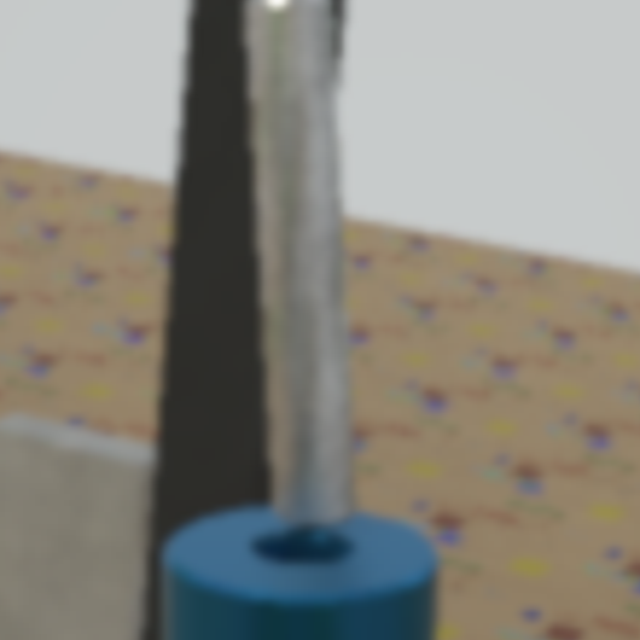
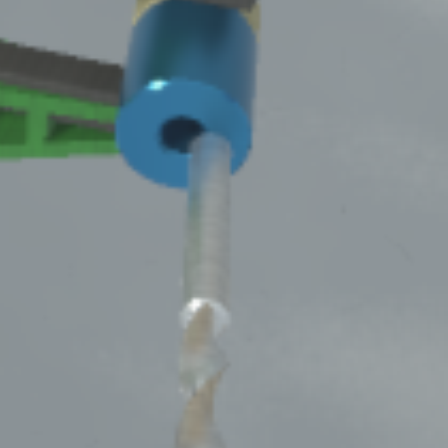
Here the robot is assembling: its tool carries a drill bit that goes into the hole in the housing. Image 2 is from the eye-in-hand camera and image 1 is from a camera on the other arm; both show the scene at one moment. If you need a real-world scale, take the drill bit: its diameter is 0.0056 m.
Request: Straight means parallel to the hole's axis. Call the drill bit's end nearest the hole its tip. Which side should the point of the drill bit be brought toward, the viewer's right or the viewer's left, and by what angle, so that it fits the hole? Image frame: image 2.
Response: The viewer's right, 1.9°
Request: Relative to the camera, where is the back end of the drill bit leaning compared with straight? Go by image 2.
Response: Toward the camera
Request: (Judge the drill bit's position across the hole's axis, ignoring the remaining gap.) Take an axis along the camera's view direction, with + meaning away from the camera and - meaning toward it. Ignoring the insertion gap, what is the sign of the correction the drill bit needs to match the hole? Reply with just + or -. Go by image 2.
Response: -
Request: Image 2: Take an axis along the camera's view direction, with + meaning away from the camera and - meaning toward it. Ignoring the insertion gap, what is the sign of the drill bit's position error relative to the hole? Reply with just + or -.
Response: +
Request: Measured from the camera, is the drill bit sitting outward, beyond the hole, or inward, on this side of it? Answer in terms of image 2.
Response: Outward
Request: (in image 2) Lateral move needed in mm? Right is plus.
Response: -3.7 mm
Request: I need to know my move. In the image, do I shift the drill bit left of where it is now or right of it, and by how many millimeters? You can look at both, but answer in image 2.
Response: Left of it, 3.7 mm
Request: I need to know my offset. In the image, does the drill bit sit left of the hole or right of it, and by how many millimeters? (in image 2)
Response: Right of it, 3.7 mm
